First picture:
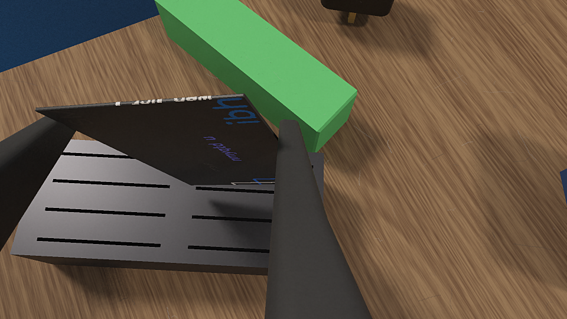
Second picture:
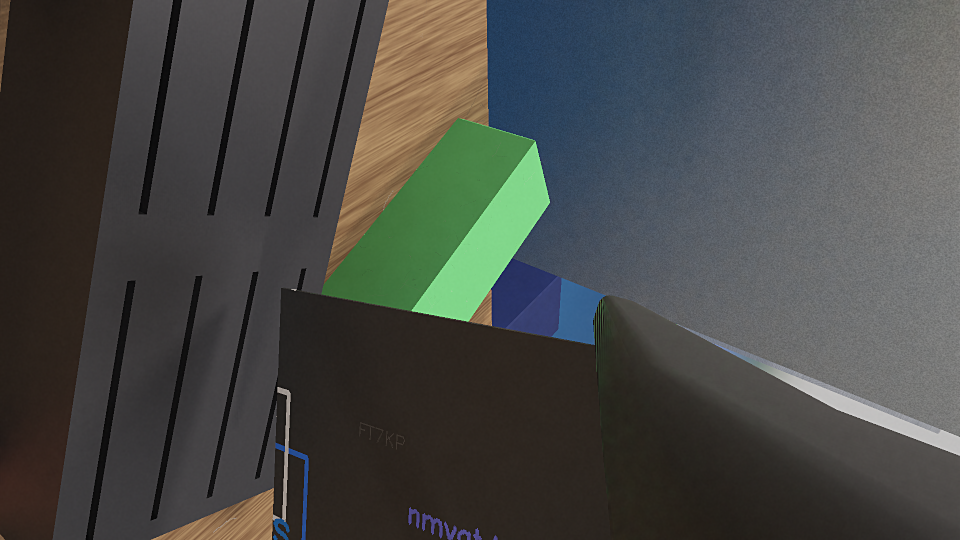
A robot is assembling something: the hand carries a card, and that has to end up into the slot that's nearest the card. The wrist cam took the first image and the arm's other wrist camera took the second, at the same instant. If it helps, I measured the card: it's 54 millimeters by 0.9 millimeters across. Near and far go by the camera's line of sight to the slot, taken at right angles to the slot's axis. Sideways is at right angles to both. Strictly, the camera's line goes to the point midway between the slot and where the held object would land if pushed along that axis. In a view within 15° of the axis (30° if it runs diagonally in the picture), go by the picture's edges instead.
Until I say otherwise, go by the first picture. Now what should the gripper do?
Swing the card's tail end 15° right and 2° away from the camera, pivoting on its tip. Move the card 1.7 mm right and 1.3 mm away from the camera. Then slide it straight in.
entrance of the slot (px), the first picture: [254, 191]
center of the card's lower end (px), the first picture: [248, 183]
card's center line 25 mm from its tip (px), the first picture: [227, 169]
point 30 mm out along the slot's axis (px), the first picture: [250, 169]
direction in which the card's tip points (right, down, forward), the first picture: [0.23, 0.27, 0.93]
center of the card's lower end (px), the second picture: [277, 418]
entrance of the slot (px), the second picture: [231, 389]
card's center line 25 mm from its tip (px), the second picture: [363, 450]
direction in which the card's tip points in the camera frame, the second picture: [-0.80, -0.10, 0.59]
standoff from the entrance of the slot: 16.3 mm
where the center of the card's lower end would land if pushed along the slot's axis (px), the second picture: [226, 385]
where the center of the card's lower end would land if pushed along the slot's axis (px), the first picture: [250, 194]
